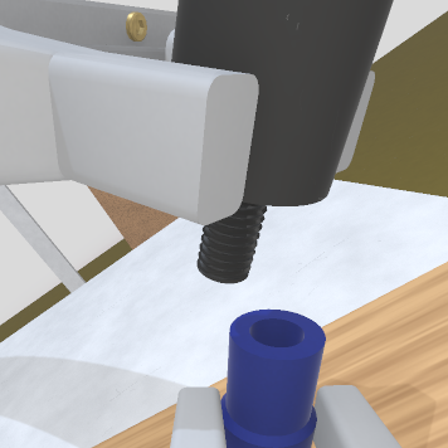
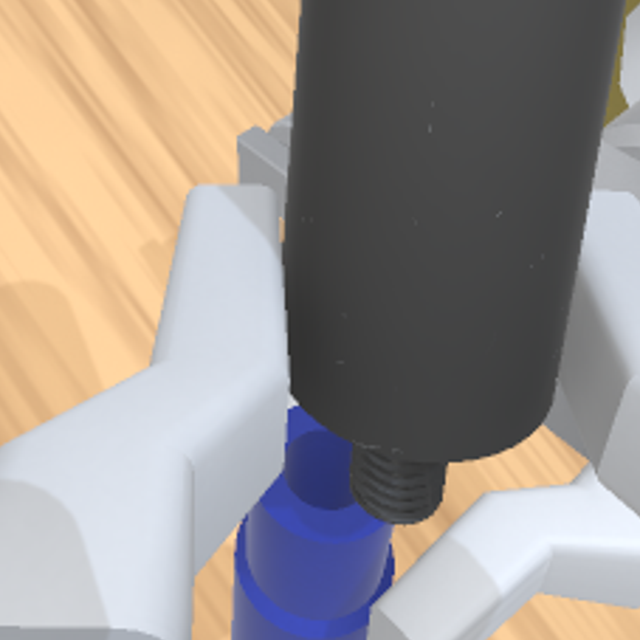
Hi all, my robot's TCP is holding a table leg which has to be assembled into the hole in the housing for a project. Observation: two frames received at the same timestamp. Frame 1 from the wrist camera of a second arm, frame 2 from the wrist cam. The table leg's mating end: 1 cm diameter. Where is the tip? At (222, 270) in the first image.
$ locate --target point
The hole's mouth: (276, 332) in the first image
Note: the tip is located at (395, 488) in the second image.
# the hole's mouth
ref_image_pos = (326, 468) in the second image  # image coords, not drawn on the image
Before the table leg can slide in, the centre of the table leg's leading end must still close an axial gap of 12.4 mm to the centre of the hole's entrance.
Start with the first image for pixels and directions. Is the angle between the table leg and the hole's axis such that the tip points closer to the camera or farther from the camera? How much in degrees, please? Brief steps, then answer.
If it were straight, the table leg would be seen about 66° from end-on
It's seen about 60° from end-on
Its tail end leans 66 - 60 = 6° closer to the camera, so its tip points farther from the camera
Final answer: 6° farther

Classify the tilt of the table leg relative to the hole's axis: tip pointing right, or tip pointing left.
Left

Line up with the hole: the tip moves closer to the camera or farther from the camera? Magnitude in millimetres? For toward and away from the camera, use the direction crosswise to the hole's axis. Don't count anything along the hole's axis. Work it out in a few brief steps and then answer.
The first image: tip at (222, 270), hole at (276, 332)
The second image: tip at (395, 488), hole at (326, 468)
Let g be the gap along the axis, d the offset away from the first image's camera, and s the offset to the right in the first image
s ≈ -11.1 mm
In the first image it looks 10.2 mm out along the axis: 0.85 g + 0.52 d + 0.04 s = 10.2
In the second image it looks -0.6 mm out along the axis: 0.53 g - 0.57 d + 0.63 s = -0.6
Solving: g = 12.4 mm, d = 0.3 mm
Final answer: 0.3 mm closer

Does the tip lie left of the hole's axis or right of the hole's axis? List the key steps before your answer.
Tip at (222, 270), hole at (276, 332)
Gap along the axis ≈ 12.4 mm
Pushed straight in, it lands at (220, 327)
Its miss has a component of 56.5 px left
Scale that way ≈ 5.1 px/mm
Offset = 56.5 / 5.1 = 11.1 mm
Final answer: Left
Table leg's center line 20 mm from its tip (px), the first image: (247, 157)
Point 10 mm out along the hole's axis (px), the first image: (282, 286)
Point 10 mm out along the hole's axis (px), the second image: (333, 419)
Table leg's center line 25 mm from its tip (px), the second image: (419, 296)
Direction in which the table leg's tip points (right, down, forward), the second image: [-0.01, 0.90, 0.43]
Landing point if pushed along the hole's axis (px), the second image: (381, 547)
